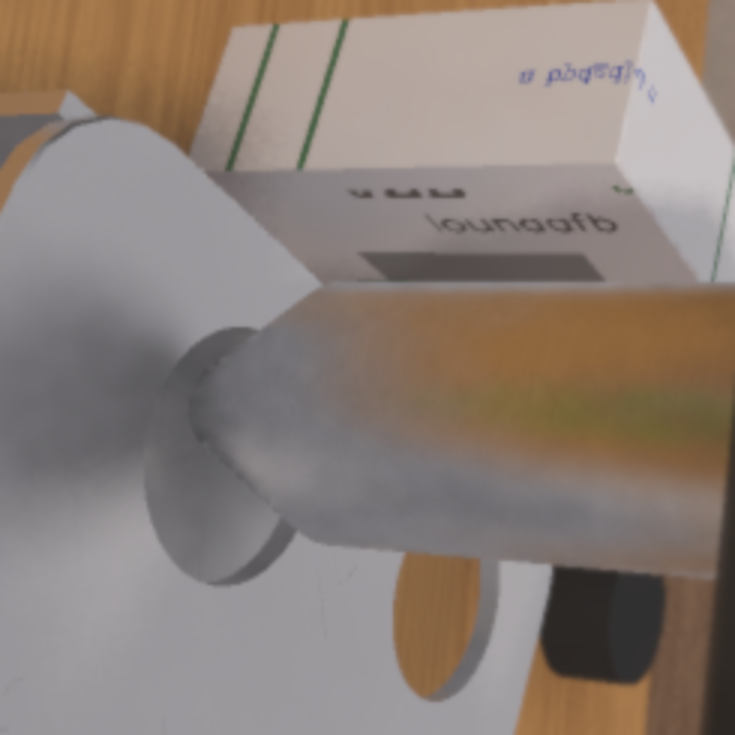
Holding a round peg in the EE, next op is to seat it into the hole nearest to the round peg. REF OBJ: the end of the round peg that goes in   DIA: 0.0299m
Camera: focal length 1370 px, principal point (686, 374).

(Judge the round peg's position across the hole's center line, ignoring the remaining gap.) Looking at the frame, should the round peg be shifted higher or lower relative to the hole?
Lower
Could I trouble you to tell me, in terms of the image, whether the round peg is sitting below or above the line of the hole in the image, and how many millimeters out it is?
Above, 5.7 mm
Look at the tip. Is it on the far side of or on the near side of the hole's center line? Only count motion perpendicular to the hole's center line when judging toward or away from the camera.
Near side
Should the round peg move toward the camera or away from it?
away
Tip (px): (217, 407)
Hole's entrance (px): (238, 456)
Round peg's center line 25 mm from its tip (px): (398, 415)
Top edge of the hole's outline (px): (249, 327)
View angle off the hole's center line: 51 degrees
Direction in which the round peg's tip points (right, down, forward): [-0.93, -0.03, 0.37]
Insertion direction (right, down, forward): [-0.93, -0.04, 0.37]
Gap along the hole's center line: 1.7 mm
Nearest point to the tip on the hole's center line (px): (249, 456)
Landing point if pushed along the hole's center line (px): (206, 406)
